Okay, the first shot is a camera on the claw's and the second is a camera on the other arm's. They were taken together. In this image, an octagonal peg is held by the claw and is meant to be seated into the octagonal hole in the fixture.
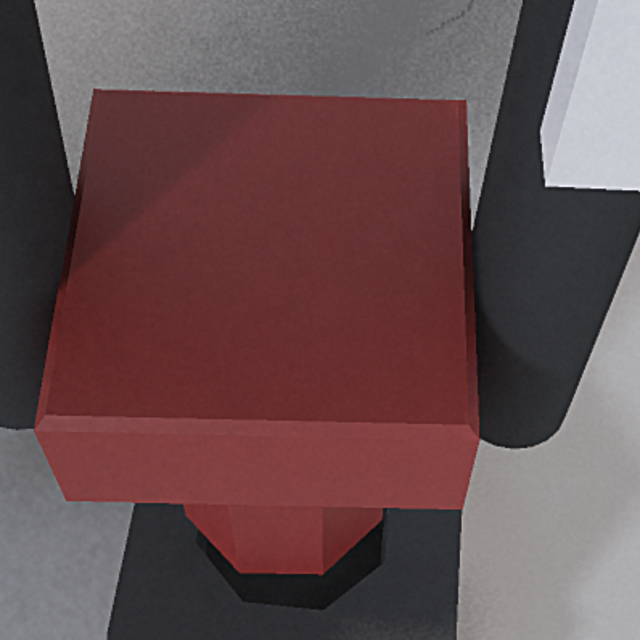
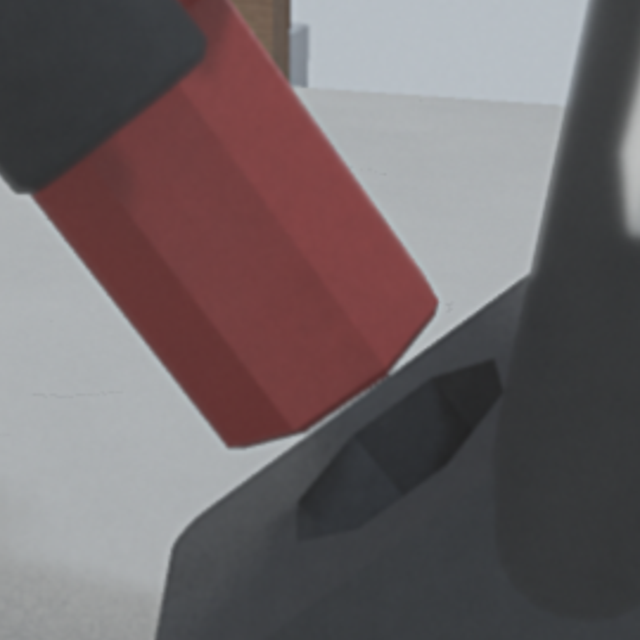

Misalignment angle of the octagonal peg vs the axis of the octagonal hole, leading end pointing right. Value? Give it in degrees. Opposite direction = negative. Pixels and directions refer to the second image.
-2

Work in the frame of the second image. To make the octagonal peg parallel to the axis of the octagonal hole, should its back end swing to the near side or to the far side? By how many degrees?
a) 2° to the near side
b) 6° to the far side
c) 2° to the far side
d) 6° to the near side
c
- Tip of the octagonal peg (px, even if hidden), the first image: (286, 483)
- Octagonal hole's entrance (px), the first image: (294, 515)
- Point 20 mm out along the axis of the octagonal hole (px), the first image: (297, 449)
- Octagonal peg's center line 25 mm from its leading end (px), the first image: (280, 396)
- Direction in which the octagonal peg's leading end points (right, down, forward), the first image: [-0.04, 0.54, 0.84]
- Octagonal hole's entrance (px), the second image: (396, 448)
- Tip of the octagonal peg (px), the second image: (335, 368)
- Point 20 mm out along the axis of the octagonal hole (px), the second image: (274, 299)
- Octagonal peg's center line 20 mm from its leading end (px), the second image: (216, 209)
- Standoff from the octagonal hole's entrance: 11 mm
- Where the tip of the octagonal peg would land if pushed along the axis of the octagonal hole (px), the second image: (401, 450)
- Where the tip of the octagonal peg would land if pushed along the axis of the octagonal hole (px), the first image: (285, 518)

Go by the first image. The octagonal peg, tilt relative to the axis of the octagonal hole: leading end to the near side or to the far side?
Far side

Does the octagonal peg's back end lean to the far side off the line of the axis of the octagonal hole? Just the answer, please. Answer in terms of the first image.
No
